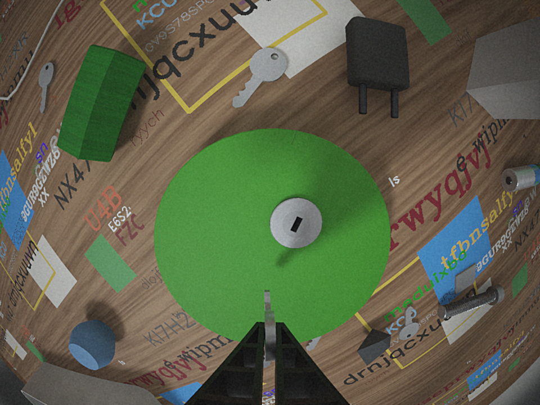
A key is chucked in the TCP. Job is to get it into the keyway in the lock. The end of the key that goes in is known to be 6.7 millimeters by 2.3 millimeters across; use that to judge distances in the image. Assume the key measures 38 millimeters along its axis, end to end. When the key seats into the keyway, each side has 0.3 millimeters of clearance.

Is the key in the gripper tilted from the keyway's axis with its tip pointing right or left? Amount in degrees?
2 deg left

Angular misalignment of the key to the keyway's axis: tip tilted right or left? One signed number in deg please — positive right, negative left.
-2

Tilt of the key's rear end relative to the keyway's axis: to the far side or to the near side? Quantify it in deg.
1 deg to the far side

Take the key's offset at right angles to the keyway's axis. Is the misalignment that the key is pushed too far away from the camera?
Yes

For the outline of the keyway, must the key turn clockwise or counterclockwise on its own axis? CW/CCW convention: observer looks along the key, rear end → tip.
Clockwise
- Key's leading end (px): (266, 291)
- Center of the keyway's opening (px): (296, 224)
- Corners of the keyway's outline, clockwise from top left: (297, 216), (302, 218), (295, 232), (290, 230)
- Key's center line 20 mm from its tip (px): (268, 320)
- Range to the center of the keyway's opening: 11.1 cm
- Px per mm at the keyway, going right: 2.2
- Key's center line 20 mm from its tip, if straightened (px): (266, 319)
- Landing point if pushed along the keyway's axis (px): (266, 280)
